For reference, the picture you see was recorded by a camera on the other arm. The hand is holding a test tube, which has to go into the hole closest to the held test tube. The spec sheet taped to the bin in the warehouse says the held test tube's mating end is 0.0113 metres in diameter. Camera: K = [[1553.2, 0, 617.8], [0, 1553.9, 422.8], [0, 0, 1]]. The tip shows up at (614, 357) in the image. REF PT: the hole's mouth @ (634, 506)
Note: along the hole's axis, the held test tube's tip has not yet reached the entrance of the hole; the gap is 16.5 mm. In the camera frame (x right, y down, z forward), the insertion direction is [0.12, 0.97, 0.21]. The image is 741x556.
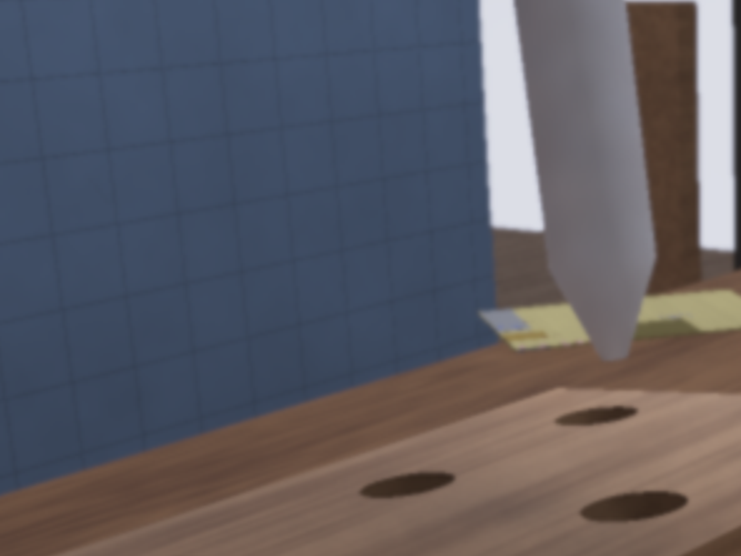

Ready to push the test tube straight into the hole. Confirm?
Yes. It's lined up and straight, so guide it straight in.
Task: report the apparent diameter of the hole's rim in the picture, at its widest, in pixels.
109 px
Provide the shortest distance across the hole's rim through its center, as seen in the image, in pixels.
28 px
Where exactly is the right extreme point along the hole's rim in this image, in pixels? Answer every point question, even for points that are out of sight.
(688, 499)
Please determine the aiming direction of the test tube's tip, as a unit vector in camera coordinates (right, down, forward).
[0.12, 0.97, 0.20]
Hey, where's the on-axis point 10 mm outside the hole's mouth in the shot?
(622, 416)
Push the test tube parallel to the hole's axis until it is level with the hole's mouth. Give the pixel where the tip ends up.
(633, 506)
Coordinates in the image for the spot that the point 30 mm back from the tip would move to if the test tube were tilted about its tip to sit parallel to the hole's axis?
(578, 71)
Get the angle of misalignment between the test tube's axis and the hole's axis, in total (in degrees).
0 deg
